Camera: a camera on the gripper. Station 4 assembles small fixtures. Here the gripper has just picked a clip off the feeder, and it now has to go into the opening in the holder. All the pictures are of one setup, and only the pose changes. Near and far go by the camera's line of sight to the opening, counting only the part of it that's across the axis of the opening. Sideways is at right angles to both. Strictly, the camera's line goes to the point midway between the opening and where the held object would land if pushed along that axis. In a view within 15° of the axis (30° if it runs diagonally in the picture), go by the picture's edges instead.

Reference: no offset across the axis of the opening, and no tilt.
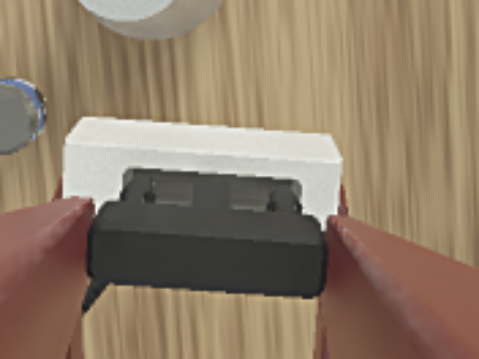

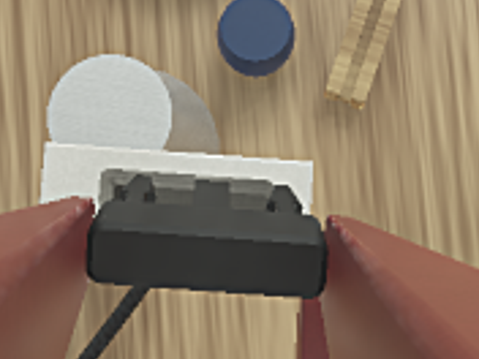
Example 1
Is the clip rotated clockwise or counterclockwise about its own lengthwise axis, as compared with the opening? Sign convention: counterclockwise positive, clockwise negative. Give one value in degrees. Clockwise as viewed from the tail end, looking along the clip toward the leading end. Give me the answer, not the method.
0
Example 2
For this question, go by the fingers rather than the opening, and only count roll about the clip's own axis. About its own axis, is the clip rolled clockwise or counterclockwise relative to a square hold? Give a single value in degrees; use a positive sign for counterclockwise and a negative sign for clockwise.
0
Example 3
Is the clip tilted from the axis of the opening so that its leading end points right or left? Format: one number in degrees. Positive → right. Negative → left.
1

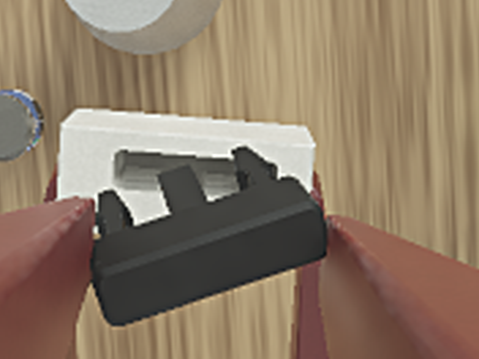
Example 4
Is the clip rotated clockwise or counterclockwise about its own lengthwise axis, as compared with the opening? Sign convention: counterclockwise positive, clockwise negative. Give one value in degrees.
21
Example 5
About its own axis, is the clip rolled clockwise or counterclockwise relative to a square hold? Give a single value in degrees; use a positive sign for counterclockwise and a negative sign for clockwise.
21
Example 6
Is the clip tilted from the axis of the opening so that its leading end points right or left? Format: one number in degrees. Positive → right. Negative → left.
-9

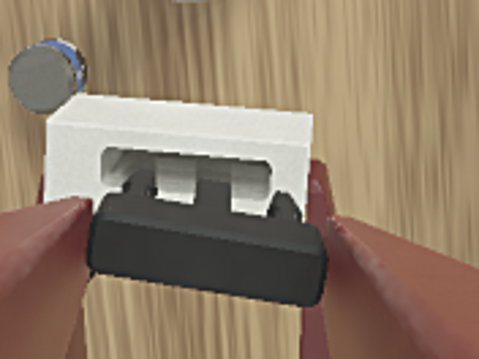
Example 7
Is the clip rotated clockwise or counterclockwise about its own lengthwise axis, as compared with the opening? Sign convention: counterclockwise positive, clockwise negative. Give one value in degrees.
-5
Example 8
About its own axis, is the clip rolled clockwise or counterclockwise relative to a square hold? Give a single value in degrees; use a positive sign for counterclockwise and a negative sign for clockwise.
-5
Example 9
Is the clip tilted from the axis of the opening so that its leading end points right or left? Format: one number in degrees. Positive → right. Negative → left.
-3

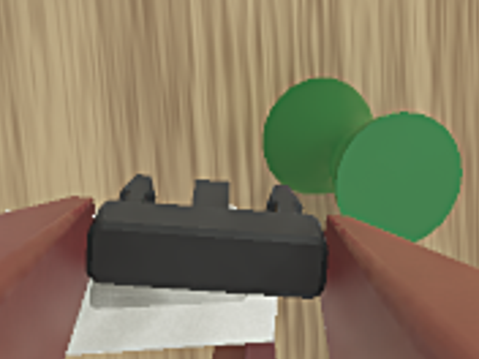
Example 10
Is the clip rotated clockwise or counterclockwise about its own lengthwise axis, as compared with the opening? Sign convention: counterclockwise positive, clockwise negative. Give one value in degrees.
0
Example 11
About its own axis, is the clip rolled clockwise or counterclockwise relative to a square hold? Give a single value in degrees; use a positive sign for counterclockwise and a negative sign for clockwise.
0
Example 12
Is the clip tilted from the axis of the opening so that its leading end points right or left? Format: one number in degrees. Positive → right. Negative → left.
21

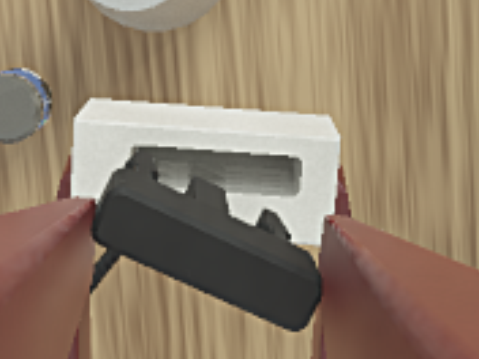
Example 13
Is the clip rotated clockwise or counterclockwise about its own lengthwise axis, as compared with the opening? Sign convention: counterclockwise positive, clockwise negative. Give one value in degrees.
-22
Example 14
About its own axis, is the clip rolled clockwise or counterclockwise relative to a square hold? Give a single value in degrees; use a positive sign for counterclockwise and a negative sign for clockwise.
-22
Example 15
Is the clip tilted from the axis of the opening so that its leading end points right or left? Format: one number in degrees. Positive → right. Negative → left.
-3

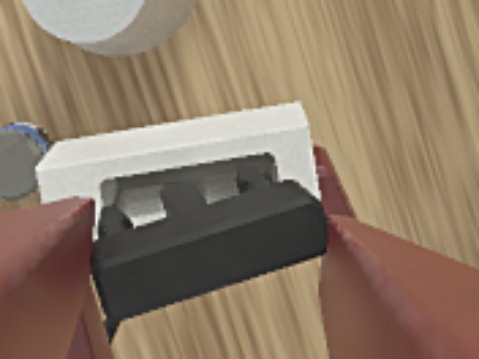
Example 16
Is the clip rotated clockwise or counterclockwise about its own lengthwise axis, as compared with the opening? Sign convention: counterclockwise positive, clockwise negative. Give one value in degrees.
6
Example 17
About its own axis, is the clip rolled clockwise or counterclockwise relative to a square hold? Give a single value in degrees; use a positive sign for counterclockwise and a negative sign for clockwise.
20
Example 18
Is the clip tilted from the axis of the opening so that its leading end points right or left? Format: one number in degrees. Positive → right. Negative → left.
-9

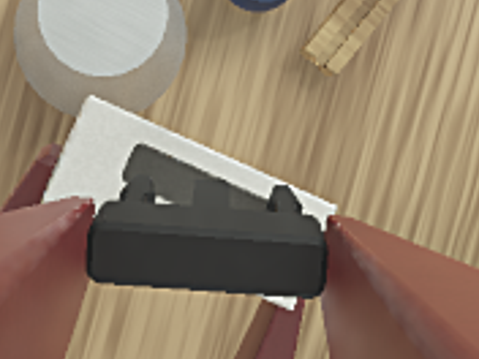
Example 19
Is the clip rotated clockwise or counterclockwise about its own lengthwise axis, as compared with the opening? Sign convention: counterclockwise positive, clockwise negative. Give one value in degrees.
21
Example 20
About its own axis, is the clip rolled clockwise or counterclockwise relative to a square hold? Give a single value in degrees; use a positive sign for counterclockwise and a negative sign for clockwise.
0
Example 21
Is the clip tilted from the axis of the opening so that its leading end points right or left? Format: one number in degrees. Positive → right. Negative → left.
9
